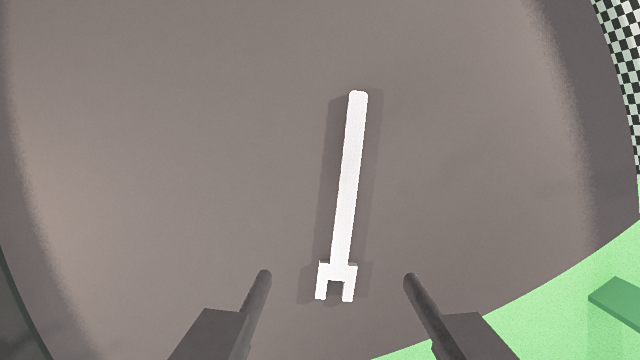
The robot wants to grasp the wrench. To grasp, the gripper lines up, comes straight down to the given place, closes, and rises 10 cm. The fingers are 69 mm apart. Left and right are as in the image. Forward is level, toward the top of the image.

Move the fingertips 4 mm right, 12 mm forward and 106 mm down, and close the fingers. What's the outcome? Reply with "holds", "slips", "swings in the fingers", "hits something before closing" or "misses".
holds

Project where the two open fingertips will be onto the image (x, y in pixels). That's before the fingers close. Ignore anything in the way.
(296, 214) and (378, 217)

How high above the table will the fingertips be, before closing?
5 mm
